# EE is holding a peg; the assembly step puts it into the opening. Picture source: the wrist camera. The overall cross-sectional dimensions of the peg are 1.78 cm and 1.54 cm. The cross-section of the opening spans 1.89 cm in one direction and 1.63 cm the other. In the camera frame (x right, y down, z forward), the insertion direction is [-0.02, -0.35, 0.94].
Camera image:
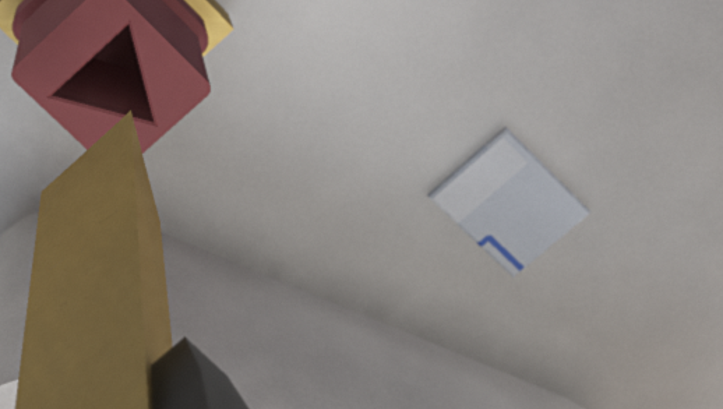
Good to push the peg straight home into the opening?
Yes. It's lined up and straight, so slide it straight in.
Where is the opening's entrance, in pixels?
(111, 81)
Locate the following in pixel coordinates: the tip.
(110, 175)
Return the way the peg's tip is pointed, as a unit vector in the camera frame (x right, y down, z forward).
[-0.02, -0.35, 0.94]
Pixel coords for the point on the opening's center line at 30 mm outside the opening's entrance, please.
(112, 148)
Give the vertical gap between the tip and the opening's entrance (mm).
40 mm
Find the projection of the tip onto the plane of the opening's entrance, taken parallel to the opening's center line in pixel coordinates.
(109, 82)
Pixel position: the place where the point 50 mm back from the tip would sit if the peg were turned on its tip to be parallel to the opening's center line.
(113, 375)
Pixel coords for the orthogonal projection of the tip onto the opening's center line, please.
(112, 174)
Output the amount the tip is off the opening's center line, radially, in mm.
0 mm
